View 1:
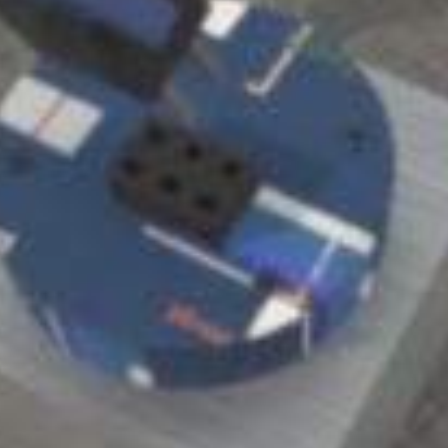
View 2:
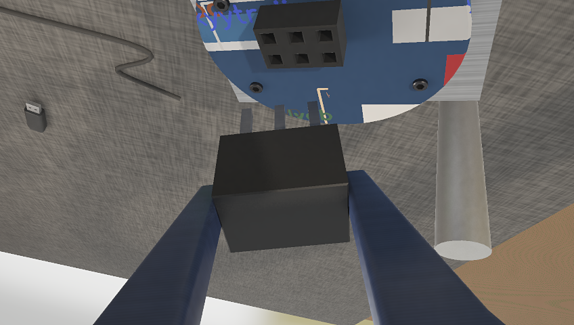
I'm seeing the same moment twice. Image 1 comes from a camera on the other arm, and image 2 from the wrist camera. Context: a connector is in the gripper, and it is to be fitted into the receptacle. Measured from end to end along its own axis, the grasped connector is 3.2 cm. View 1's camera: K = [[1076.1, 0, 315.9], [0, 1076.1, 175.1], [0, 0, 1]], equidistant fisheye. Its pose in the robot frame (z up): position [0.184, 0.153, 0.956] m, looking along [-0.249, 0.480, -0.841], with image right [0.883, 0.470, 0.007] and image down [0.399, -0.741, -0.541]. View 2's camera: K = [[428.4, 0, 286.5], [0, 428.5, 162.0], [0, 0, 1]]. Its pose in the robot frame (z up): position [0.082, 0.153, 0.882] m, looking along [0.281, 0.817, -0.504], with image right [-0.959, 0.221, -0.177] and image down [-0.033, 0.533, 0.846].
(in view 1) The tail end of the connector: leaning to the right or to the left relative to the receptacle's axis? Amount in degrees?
21.2 degrees left

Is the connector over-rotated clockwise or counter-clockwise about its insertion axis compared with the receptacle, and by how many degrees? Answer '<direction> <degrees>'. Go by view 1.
clockwise 5.2

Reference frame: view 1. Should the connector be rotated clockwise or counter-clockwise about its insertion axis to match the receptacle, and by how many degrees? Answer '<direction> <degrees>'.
counter-clockwise 5.2

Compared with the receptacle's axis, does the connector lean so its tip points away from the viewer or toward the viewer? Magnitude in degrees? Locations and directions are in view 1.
1.6 degrees away
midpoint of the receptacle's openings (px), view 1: (180, 165)
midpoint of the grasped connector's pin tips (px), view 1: (165, 78)
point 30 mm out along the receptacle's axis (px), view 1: (162, 61)
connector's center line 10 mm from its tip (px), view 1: (136, 46)
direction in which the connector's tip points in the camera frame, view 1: [0.34, 0.42, 0.84]
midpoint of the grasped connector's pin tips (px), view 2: (281, 122)
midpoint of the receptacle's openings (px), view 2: (298, 49)
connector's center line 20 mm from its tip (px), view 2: (283, 177)
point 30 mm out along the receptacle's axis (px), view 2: (278, 136)
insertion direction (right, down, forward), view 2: [0.18, -0.85, 0.50]
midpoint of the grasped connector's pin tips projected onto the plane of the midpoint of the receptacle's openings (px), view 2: (298, 49)
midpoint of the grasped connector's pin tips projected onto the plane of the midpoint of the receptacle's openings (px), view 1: (180, 165)

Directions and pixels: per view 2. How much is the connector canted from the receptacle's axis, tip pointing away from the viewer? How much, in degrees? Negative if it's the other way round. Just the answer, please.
+19.5

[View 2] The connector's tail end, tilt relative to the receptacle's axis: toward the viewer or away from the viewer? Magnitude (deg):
19.5 degrees toward
